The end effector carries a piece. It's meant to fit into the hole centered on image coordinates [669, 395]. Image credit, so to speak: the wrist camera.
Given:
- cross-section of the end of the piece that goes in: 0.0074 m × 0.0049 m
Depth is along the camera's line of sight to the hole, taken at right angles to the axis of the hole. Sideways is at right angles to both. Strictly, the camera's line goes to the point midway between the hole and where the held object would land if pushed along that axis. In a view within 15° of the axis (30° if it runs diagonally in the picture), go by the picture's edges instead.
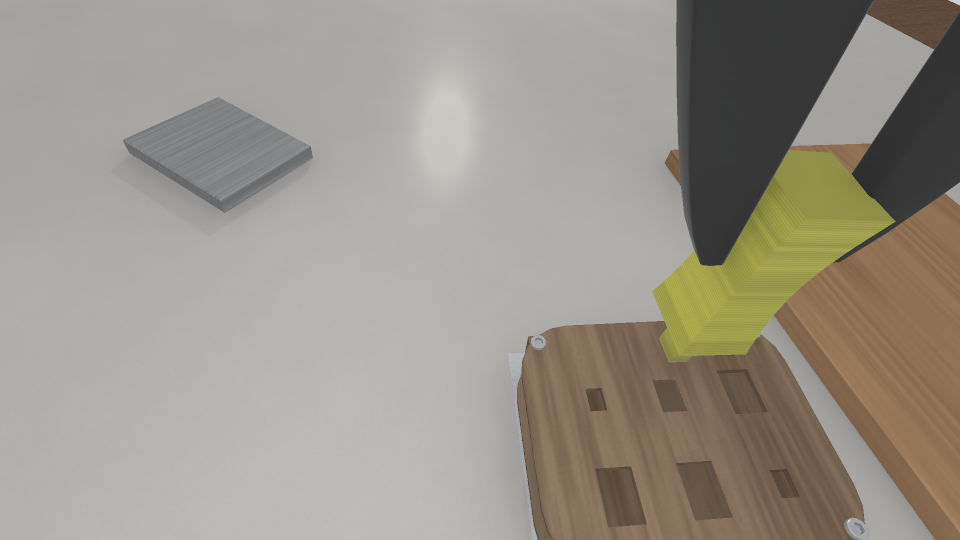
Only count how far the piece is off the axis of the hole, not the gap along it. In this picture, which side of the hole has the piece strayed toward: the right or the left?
It has strayed toward the left.
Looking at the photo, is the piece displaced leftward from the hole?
Yes
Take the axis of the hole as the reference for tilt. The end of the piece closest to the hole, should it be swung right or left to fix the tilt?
It should be swung right.
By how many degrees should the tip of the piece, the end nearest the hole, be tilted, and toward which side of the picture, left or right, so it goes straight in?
5° to the right
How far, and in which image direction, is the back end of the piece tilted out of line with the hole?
5° to the right
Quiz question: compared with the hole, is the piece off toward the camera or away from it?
Away from it
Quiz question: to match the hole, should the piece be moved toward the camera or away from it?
Toward it
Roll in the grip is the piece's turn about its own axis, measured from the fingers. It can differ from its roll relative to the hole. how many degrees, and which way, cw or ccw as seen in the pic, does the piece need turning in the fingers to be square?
6° cw
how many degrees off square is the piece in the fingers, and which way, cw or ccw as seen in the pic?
6° ccw
